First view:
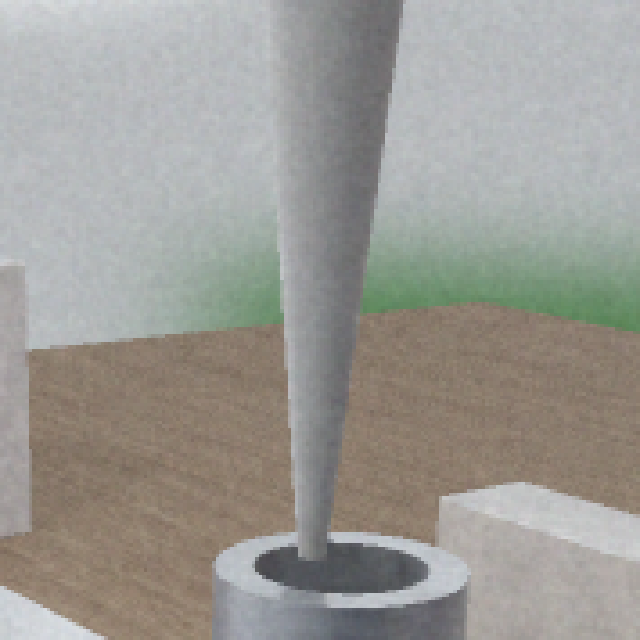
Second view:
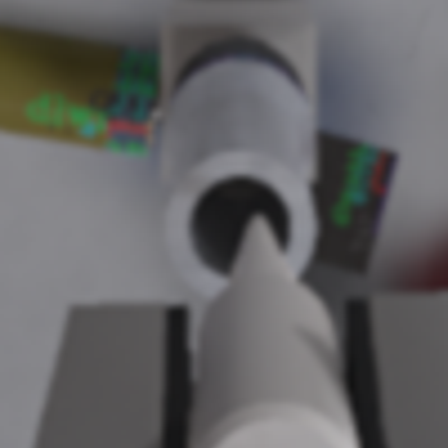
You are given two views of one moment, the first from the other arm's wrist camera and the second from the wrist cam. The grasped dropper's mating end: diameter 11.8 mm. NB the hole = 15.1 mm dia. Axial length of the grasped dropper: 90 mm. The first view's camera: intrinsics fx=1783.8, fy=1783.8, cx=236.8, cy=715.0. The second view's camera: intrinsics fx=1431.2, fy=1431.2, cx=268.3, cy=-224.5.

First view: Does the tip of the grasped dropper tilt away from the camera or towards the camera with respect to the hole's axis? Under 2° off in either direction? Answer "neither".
neither
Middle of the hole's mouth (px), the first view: (341,567)
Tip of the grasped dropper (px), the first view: (311,556)
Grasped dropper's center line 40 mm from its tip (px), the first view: (331,55)
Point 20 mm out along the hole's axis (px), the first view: (352,331)
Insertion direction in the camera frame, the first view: [-0.02, 0.93, 0.37]
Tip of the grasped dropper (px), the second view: (258,224)
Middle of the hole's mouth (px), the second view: (240,227)
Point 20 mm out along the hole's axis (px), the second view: (240,266)
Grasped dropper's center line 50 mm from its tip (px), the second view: (265,339)
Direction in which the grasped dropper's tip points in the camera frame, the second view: [-0.02, 0.06, 1.00]
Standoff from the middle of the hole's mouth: 1.0 mm
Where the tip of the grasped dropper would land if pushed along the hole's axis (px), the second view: (257,222)
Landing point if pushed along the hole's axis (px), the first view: (311,567)
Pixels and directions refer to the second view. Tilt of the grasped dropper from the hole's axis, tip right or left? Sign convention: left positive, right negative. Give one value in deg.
0
